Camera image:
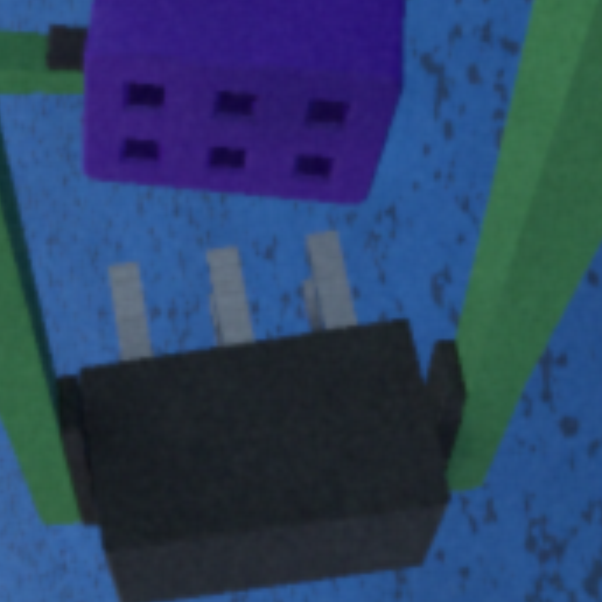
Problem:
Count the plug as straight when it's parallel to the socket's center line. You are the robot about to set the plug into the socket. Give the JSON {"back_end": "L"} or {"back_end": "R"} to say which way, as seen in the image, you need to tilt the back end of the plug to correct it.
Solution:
{"back_end": "L"}

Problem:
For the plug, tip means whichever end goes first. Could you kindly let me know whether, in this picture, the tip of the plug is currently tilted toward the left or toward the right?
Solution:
The tip is tilted toward the left.

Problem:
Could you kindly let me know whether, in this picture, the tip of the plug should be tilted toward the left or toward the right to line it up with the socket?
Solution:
The tip should be tilted toward the right.

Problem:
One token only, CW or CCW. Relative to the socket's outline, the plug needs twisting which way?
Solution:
CW

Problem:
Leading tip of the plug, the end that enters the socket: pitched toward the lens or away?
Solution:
Toward the lens

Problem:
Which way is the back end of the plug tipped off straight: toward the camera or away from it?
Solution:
The back end is tipped away from the camera.

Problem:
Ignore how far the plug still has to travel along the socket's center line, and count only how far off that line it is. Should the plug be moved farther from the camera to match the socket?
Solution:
Yes

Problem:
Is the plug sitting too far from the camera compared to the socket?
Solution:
No

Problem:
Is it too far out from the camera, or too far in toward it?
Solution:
Too far in toward the camera, 2.1 mm.
